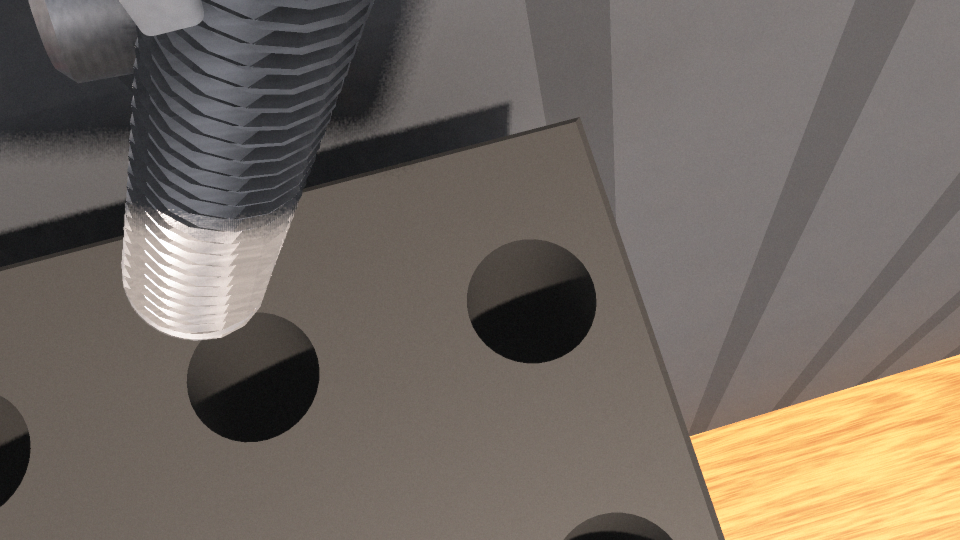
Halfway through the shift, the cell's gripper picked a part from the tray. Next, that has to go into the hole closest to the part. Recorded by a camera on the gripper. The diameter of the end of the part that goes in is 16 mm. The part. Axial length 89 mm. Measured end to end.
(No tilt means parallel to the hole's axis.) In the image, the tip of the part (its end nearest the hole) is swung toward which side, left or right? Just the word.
left
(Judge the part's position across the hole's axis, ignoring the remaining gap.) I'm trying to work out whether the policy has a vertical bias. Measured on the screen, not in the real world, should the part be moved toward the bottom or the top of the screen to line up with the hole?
Bottom
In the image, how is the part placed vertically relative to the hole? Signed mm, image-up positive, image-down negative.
+5 mm
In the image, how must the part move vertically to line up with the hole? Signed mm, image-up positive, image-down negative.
-5 mm
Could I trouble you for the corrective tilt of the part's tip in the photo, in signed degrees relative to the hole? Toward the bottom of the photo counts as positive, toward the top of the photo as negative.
-6°
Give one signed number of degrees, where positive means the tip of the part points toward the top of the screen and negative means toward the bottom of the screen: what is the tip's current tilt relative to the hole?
-6
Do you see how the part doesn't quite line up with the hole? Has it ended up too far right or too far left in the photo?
It's ended up too far left.
